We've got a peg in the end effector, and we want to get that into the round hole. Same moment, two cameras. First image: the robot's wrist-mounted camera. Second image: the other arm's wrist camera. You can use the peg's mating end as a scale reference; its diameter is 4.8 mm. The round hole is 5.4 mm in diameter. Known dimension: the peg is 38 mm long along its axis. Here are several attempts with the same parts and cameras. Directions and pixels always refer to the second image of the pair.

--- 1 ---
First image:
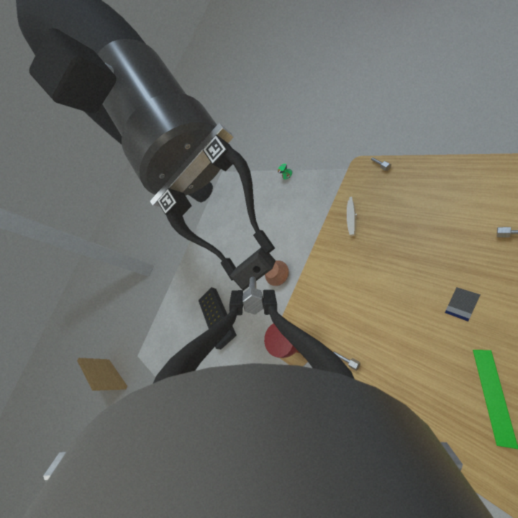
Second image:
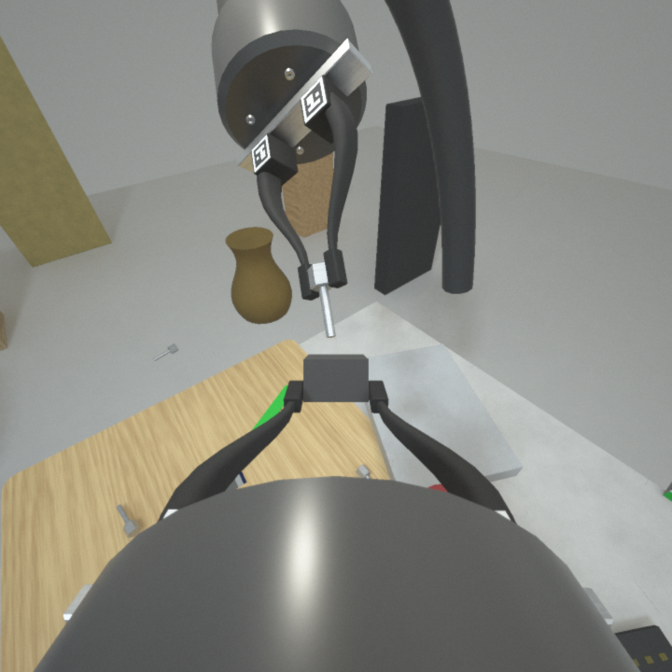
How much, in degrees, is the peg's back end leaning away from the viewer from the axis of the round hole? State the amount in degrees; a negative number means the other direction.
9
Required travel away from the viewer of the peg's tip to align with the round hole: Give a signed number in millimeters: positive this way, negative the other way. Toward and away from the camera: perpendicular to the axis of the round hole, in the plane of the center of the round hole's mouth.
-2.5
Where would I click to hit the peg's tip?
[331, 336]
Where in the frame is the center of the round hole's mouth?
[323, 354]
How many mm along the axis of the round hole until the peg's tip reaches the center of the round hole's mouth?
8.6 mm

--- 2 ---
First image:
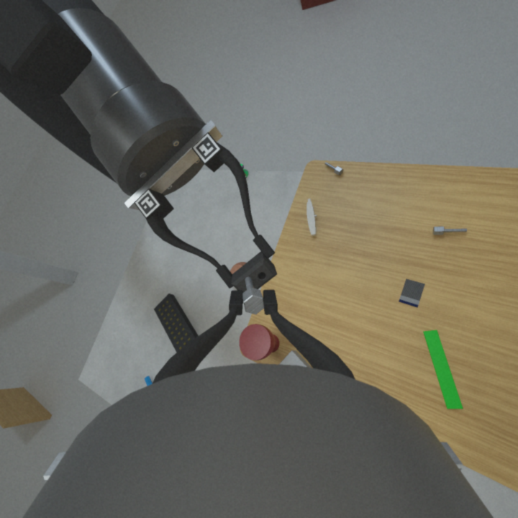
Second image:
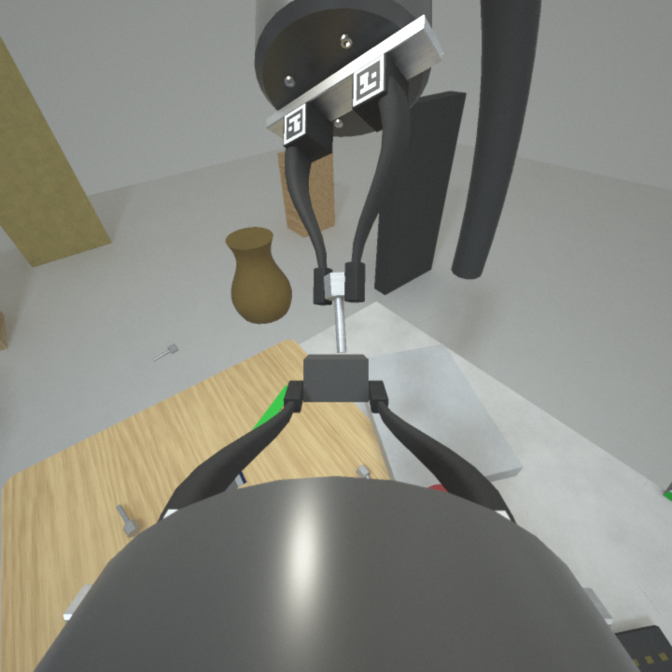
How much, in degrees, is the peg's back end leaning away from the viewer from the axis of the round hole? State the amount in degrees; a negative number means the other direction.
3
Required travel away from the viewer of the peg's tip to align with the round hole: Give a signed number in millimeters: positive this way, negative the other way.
4.7
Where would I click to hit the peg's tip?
[341, 352]
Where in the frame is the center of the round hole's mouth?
[323, 354]
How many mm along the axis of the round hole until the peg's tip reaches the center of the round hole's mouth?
1.0 mm

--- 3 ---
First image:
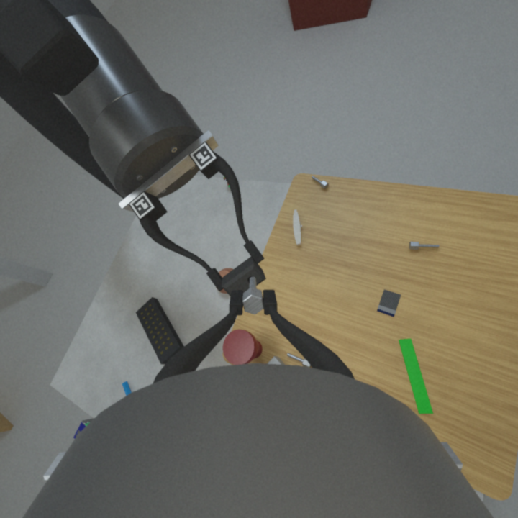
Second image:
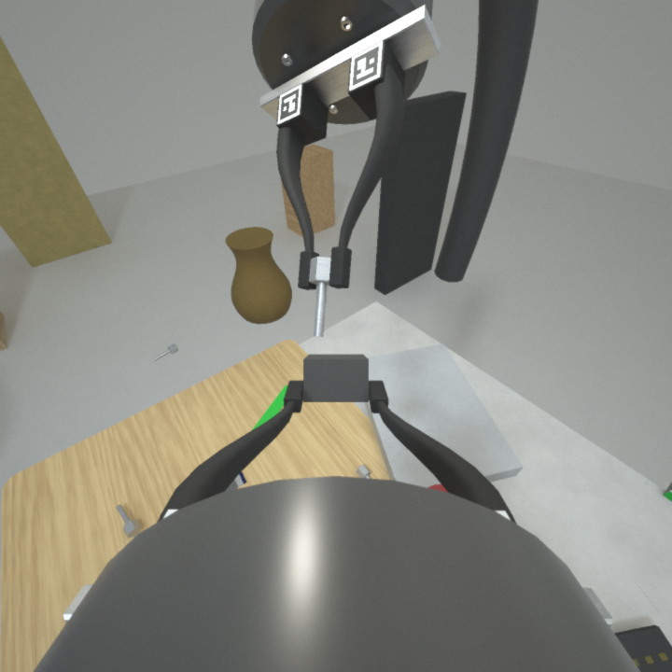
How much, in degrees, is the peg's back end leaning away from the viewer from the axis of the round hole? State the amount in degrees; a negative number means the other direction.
-1
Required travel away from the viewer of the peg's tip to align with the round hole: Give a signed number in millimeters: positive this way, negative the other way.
2.6
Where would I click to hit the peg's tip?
[318, 336]
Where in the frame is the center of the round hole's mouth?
[323, 354]
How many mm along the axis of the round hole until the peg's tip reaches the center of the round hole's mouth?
8.4 mm

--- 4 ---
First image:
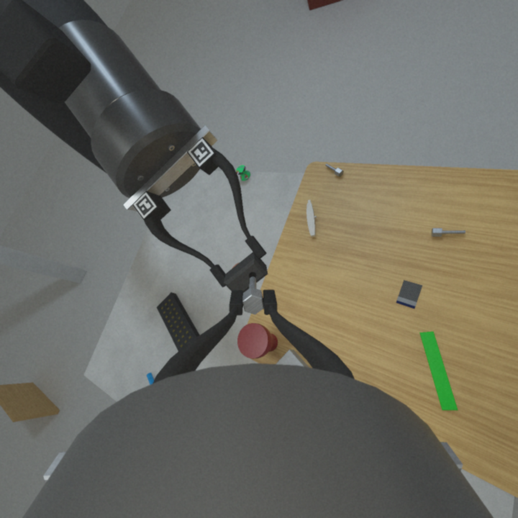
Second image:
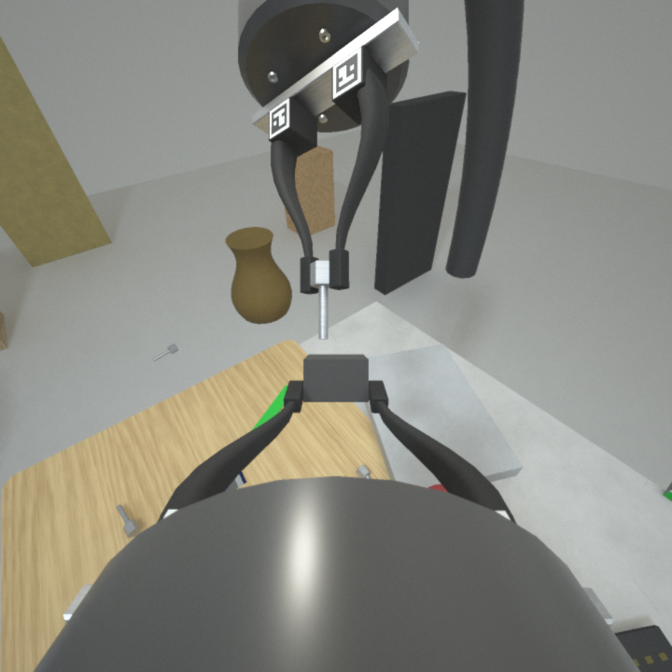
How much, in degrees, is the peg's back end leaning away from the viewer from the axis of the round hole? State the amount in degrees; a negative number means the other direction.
0
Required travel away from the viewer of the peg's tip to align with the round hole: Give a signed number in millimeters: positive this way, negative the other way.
0.0
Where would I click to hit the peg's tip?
[323, 338]
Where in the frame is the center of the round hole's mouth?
[323, 354]
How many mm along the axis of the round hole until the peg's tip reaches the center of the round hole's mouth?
7.5 mm

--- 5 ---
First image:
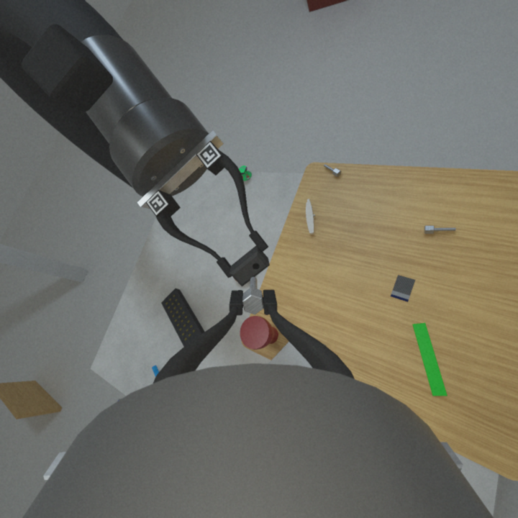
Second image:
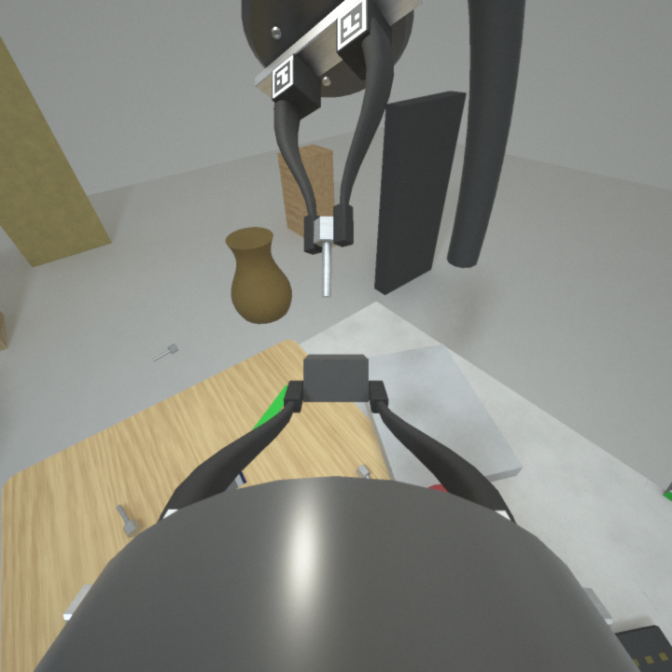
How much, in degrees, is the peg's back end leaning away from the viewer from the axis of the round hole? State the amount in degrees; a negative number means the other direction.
-1
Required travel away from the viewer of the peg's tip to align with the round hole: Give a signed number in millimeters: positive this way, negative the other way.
1.7
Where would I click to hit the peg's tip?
[326, 296]
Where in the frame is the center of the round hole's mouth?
[323, 354]
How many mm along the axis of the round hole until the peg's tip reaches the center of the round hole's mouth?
28.1 mm
